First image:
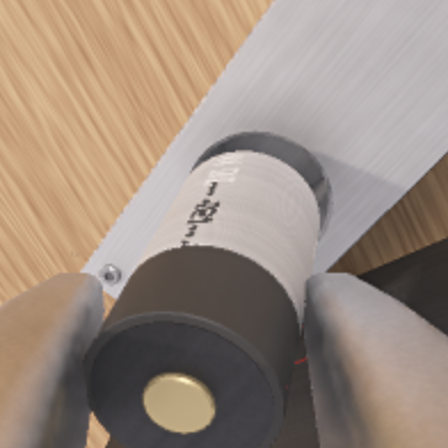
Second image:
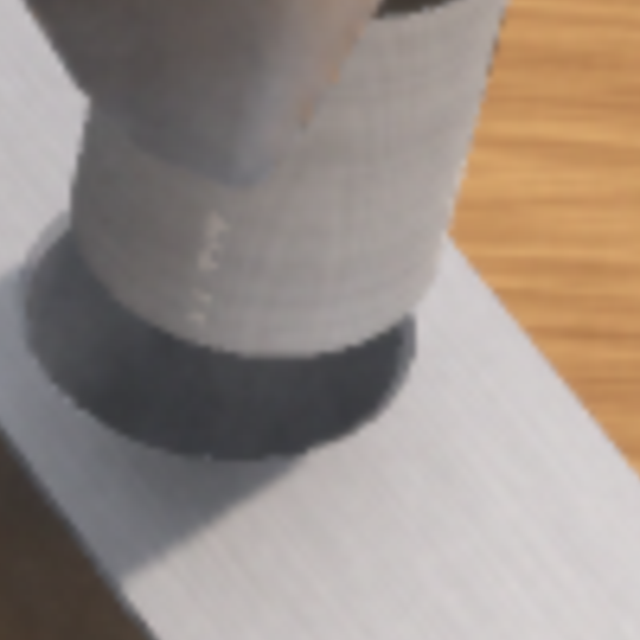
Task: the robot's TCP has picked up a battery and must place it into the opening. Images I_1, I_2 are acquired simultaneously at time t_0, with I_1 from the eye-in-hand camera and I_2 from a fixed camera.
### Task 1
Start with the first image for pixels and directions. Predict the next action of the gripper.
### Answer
Move the battery 0.9 mm to the right and 0.9 mm further from the camera. Then slide it straight in.
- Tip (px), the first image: (247, 219)
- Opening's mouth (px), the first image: (258, 202)
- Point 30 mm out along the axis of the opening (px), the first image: (228, 284)
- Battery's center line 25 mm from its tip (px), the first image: (219, 293)
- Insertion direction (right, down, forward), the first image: [0.22, -0.55, 0.80]
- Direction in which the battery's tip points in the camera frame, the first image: [0.22, -0.55, 0.80]
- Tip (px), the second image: (254, 225)
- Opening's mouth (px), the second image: (215, 315)
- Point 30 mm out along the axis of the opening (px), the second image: (284, 18)
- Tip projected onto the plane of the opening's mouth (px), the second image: (233, 316)
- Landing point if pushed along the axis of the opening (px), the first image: (255, 196)
